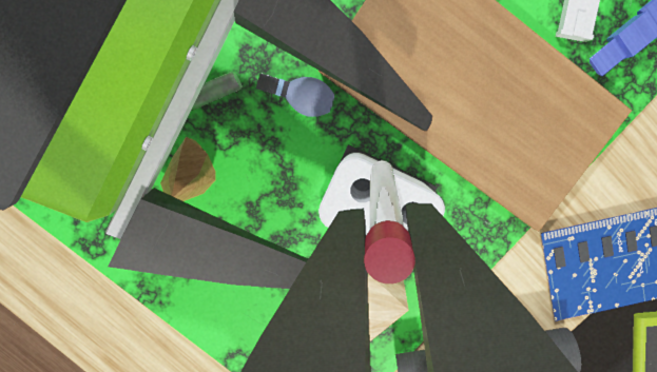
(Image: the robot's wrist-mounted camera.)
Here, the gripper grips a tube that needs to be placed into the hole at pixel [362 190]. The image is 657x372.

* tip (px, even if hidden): x=381, y=171
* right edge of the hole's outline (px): x=375, y=190
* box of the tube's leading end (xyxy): [371, 161, 392, 181]
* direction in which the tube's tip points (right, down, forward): [-0.03, -0.30, 0.95]
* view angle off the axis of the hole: 7°
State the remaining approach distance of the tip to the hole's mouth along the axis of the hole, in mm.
Can't tell exactly when looking along the axis: roughly 0 to 15 mm. A side view would help.
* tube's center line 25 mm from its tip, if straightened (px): x=384, y=177
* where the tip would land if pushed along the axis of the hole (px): x=381, y=170
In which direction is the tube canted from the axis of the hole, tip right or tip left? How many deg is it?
1° right
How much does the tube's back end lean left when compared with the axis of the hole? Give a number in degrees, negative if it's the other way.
1
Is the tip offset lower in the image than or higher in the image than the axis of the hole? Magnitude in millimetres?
8 mm higher
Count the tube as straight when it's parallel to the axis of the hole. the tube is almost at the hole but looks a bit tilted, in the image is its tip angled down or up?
its tip is angled up.
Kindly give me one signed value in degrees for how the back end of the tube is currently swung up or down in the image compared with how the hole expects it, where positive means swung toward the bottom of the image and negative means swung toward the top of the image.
+8°
